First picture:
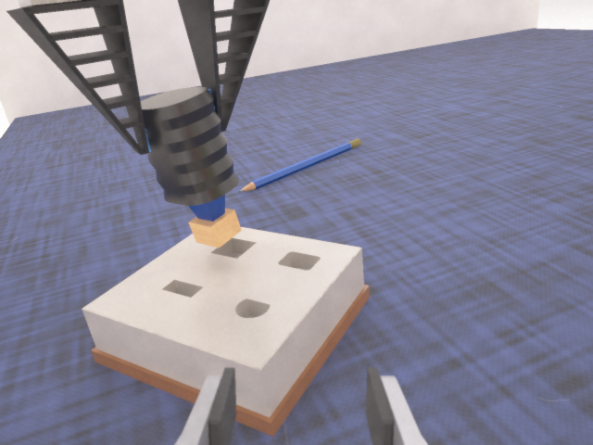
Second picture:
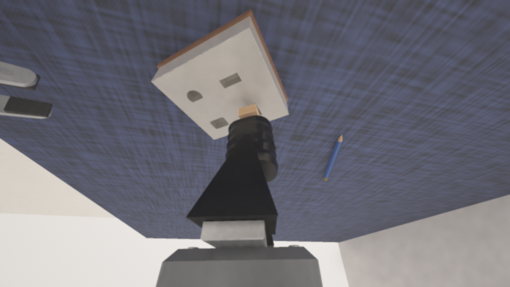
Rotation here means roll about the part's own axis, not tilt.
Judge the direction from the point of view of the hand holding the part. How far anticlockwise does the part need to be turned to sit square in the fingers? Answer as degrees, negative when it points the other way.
-14
